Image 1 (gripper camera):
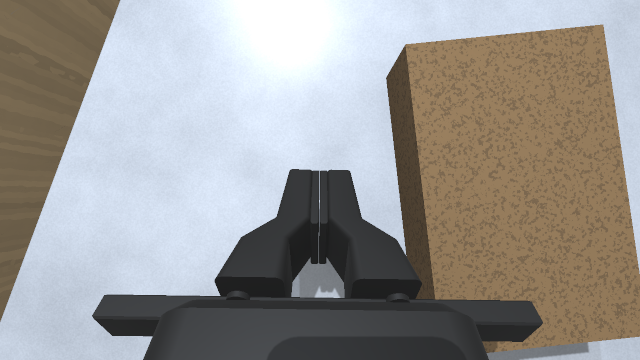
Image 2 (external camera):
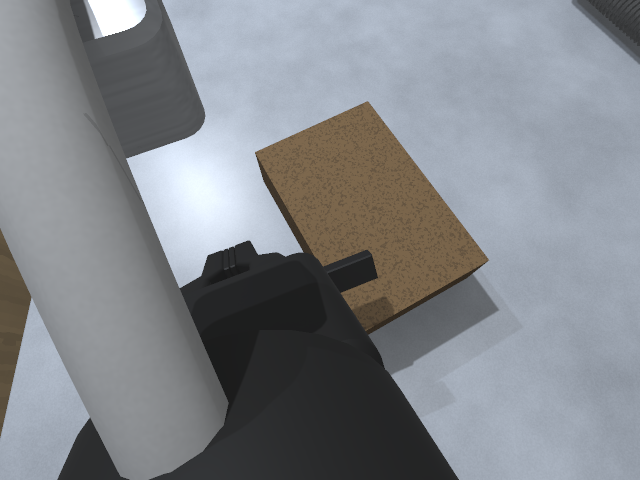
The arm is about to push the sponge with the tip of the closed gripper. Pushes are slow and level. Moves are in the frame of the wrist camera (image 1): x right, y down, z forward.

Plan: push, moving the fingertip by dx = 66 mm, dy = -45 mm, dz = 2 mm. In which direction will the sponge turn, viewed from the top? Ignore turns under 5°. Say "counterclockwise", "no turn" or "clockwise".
clockwise

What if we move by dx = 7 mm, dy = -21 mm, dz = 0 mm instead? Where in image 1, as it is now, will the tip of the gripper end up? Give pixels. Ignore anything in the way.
[338, 134]

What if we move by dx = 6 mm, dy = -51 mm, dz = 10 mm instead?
[334, 64]
